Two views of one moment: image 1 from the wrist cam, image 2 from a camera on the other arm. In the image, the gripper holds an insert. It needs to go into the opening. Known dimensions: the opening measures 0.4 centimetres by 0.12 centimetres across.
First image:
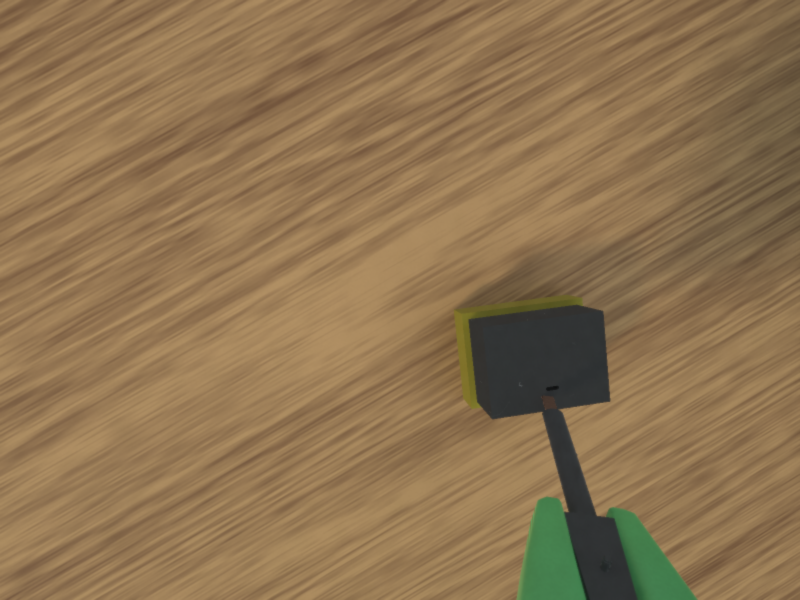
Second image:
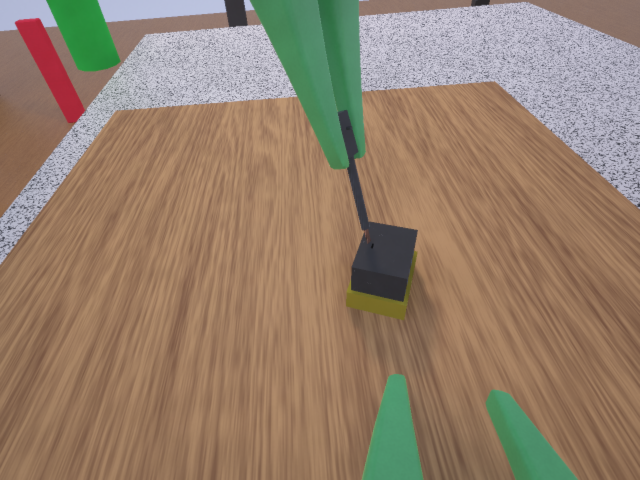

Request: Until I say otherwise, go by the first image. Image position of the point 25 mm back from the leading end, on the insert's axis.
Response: [564, 453]

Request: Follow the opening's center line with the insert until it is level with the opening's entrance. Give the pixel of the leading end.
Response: [546, 396]

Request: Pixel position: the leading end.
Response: [547, 397]

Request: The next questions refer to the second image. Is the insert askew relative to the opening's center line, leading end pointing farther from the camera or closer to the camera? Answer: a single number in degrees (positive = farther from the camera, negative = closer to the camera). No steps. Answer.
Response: -16

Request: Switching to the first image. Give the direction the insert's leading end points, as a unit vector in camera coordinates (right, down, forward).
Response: [0.08, -0.41, 0.91]

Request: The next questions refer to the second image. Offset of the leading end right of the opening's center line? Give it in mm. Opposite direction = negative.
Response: -1.9

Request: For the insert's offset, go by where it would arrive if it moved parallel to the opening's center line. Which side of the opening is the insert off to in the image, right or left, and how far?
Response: Left, 1.9 mm

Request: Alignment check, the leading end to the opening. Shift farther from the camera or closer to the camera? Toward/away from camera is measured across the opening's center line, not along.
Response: closer

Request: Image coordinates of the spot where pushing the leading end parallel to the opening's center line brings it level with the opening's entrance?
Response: [369, 242]

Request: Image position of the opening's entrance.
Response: [372, 246]

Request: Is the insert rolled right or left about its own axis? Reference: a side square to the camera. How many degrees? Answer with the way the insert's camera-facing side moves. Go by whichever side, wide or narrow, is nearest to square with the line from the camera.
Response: Can't tell exactly from this view: probably between 75 degrees left and 25 degrees left. I'd look again from closer, or from another side.

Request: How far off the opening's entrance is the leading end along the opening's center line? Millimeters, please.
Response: 0.5 mm

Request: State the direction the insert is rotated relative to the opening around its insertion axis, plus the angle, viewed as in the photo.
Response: clockwise, 12°

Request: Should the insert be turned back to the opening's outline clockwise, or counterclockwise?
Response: counterclockwise

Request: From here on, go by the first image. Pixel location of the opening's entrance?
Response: [552, 388]

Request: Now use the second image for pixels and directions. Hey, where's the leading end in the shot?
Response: [369, 242]

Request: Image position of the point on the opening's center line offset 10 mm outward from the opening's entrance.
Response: [373, 232]

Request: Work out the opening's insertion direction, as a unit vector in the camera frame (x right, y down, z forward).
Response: [0.05, 0.73, 0.69]

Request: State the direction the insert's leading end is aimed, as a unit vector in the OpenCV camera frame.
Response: [0.26, 0.87, 0.41]
